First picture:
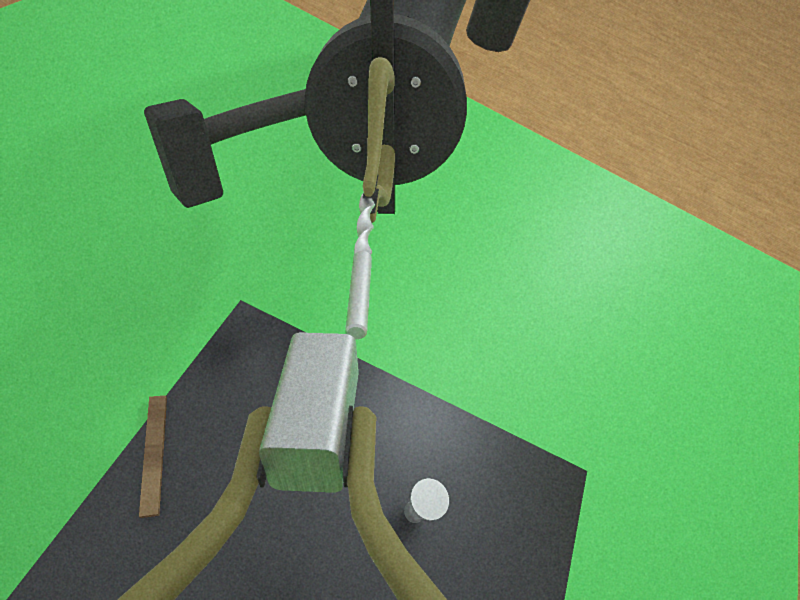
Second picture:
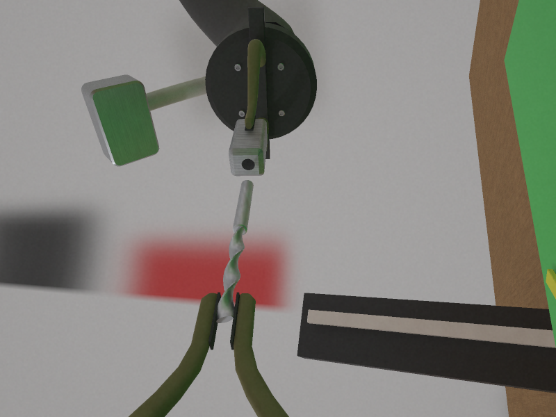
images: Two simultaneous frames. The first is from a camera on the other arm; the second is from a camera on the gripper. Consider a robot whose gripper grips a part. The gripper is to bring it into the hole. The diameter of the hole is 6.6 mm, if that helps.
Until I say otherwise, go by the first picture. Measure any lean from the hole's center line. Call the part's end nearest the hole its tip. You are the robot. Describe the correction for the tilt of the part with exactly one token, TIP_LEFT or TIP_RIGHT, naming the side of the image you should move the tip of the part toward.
TIP_LEFT

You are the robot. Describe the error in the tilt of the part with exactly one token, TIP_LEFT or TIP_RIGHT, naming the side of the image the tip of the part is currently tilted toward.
TIP_RIGHT

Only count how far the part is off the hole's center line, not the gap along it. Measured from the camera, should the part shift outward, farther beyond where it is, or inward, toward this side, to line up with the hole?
Outward

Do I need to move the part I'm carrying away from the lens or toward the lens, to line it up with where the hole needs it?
I need to move it away from the lens.

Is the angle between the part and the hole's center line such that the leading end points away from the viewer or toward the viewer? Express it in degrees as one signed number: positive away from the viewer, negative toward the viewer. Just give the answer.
-1
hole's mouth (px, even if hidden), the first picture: [326, 352]
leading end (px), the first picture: [356, 333]
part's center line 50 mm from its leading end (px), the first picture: [364, 232]
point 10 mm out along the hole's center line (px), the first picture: [332, 326]
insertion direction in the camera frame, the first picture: [-0.05, 0.66, -0.75]
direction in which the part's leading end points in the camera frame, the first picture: [0.00, 0.66, -0.75]
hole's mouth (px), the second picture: [248, 164]
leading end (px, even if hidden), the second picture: [247, 184]
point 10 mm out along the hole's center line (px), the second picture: [246, 176]
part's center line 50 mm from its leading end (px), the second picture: [235, 256]
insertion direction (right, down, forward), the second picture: [0.02, -0.64, 0.77]
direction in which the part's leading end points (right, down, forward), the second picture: [0.02, -0.60, 0.80]
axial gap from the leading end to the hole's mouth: 7.2 mm
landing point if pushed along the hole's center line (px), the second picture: [248, 176]
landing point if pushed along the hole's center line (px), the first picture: [353, 352]

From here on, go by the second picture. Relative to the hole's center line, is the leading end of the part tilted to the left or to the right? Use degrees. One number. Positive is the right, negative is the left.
0
